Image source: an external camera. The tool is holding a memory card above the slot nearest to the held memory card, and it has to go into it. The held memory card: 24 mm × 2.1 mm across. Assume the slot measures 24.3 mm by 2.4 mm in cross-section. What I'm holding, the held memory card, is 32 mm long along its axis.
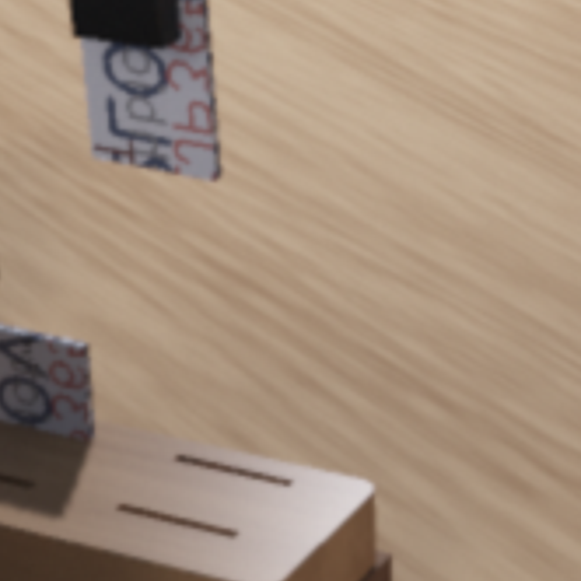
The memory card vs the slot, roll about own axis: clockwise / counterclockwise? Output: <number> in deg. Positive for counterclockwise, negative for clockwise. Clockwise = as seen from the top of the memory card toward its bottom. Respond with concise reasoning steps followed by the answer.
Across its bottom, its midline runs from (95, 156) to (219, 180)
Matched to the slot, that would run from (95, 156) to (219, 179)
So it's rolled about 1° clockwise
Answer: -1

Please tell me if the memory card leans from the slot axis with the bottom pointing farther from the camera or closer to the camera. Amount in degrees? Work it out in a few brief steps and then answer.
If it were straight, the memory card would be seen about 67° from end-on
It's seen about 65° from end-on
Its top leans 67 - 65 = 2° closer to the camera, so its bottom points farther from the camera
Answer: farther, 2 deg

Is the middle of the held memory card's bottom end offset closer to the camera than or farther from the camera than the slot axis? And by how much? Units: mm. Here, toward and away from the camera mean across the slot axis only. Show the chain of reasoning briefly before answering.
Bottom at (156, 168), slot at (176, 520)
Gap along the axis ≈ 67.4 mm
Pushed straight in, it lands at (176, 520)
Its miss has a component of 0.2 px farther from the camera
Scale that way ≈ 2.81 px/mm
Offset = 0.2 / 2.81 = 0.1 mm
Answer: farther, 0.1 mm

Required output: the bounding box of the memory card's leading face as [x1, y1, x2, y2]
[92, 153, 222, 182]

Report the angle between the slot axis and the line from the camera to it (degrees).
60 deg

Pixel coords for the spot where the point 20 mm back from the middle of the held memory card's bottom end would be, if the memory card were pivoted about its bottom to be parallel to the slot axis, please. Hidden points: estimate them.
(150, 55)
